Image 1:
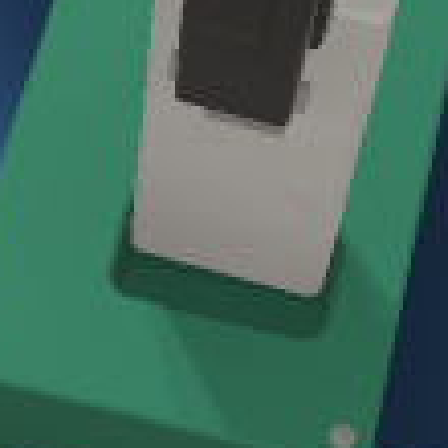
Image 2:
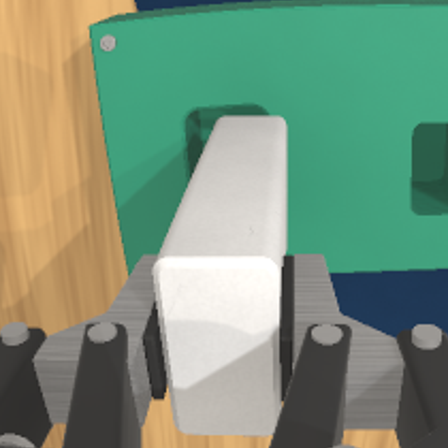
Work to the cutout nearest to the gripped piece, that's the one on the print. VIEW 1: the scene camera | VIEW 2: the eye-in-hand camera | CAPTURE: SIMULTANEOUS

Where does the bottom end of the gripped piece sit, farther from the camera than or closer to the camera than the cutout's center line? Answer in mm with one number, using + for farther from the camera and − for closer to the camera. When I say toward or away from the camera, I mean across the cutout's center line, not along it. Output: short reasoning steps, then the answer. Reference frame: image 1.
Image 1: tip at (235, 233), cutout at (226, 261)
Image 2: tip at (252, 177), cutout at (230, 177)
Let g be the gap along the axis, d the offset away from image 1's camera, and s the offset to the right in image 1
s ≈ 0.6 mm
In image 1 it looks 5.6 mm out along the axis: 0.51 g + 0.86 d = 5.6
In image 2 it looks -1.7 mm out along the axis: 0.36 g - 0.36 d + 0.86 s = -1.7
Solving: g = 0.2 mm, d = 6.4 mm
=> +6.4
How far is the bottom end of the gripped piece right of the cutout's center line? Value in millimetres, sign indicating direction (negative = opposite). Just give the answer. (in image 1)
+0.6
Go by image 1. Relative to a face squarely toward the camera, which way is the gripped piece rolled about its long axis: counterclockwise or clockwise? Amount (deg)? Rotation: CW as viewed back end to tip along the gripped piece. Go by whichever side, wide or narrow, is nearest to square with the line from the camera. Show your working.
Across its tip, its midline runs from (147, 209) to (323, 257)
Square to the camera, that would run from (145, 217) to (325, 249)
So it's rolled about 6° clockwise
=> clockwise, 6 deg
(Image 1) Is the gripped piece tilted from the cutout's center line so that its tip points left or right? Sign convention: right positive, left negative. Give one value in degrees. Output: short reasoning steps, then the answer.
Tip at (235, 233)
30 mm back along its center line: (250, 146)
If it were straight, that would be at (251, 146)
The difference has a component of 0.4 px left
At about 5.67 px/mm, that's 0.4 / 5.67 = 0.1 mm
Its back end leans asin(0.1 / 30) = 0° that way
=> 0
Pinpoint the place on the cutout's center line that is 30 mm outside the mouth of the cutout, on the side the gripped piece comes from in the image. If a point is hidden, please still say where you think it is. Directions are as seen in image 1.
(242, 176)
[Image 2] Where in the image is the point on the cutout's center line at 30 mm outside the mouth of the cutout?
(219, 219)
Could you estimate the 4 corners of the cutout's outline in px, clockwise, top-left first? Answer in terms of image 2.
(182, 111), (267, 106), (275, 239), (197, 243)
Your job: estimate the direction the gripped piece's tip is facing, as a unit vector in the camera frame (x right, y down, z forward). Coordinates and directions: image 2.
[0.00, -0.49, 0.87]
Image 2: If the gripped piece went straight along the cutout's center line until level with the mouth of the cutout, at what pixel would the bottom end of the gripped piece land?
(252, 176)
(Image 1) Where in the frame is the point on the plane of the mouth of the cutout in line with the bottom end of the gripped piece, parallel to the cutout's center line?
(234, 233)
